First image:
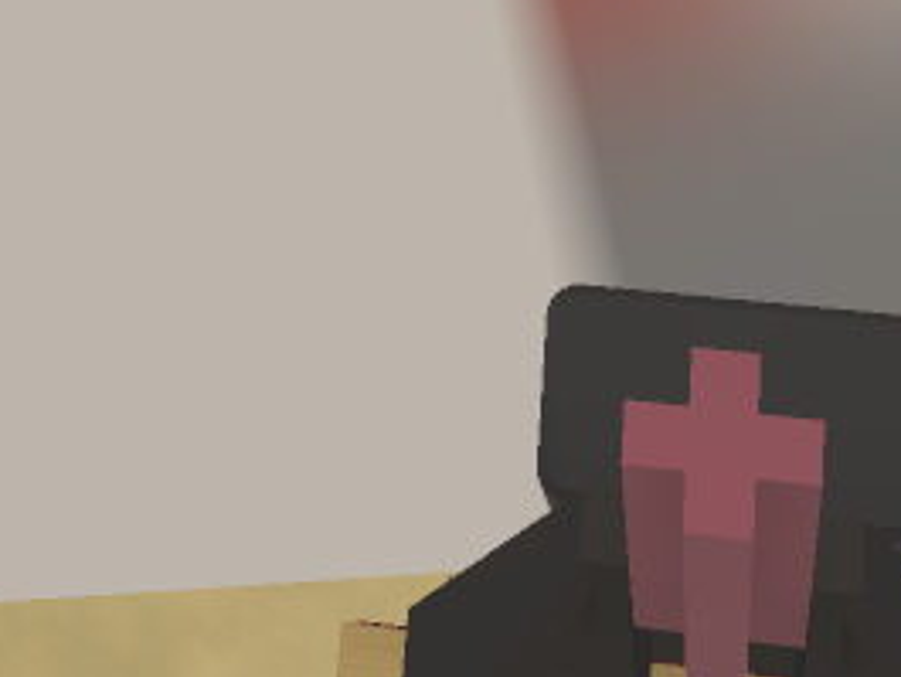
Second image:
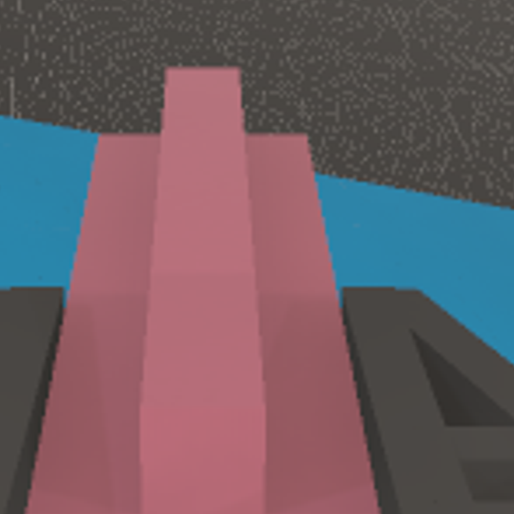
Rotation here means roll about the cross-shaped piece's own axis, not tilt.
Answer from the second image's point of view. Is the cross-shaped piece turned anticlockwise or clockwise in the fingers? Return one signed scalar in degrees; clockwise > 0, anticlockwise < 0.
0
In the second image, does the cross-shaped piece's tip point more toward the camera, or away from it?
Away
